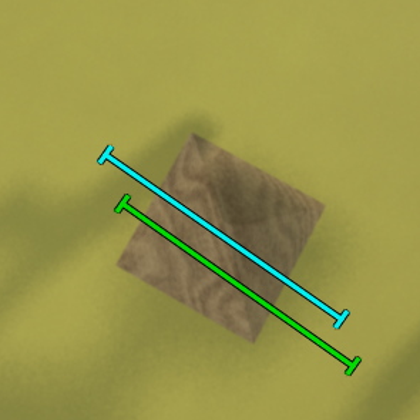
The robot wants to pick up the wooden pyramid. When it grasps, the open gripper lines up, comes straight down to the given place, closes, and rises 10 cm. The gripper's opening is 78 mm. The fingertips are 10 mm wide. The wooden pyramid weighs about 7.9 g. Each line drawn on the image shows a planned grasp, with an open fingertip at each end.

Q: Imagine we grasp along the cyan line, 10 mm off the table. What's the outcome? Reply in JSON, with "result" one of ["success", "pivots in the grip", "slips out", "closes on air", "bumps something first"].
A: {"result": "slips out"}
